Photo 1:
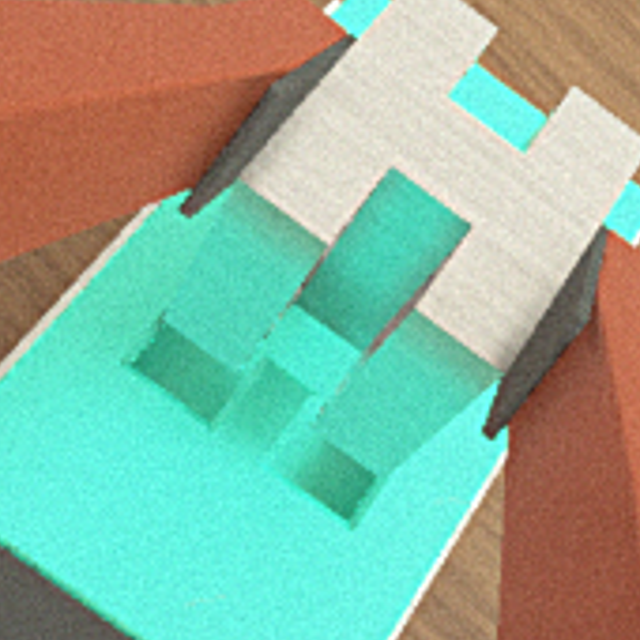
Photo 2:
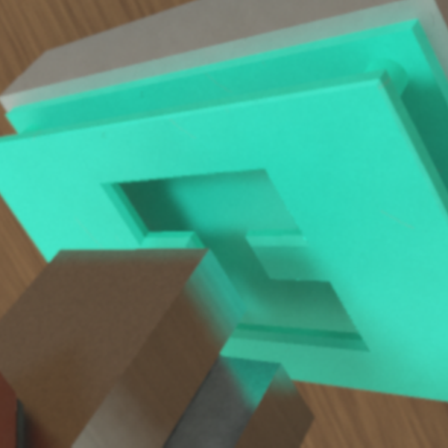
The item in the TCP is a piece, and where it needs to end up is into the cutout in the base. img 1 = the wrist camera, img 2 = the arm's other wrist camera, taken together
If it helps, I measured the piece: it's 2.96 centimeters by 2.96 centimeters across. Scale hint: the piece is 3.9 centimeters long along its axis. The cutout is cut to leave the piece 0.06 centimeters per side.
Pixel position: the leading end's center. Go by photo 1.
[351, 296]

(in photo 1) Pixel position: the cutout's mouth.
[321, 336]

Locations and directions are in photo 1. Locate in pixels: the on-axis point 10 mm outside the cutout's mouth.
[342, 309]

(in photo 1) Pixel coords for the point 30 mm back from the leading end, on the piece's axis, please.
[431, 195]

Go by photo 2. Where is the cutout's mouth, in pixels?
[226, 262]

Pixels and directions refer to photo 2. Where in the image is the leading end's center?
[180, 328]

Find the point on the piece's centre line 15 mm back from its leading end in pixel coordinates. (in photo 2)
[122, 414]

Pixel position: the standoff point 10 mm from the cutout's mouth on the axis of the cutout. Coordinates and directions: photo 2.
[193, 310]

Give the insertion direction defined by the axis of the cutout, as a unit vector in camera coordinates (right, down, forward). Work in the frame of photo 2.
[0.56, -0.56, 0.60]

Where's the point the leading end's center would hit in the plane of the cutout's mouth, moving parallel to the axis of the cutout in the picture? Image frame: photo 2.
[224, 263]

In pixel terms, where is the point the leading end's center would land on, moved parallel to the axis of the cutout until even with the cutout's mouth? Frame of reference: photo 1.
[322, 332]

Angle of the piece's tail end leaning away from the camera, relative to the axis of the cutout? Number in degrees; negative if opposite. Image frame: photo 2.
+0.1

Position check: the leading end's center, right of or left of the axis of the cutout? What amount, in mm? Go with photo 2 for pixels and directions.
left, 0.2 mm

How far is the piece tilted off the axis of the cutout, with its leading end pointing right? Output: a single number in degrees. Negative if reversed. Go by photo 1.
+0.2
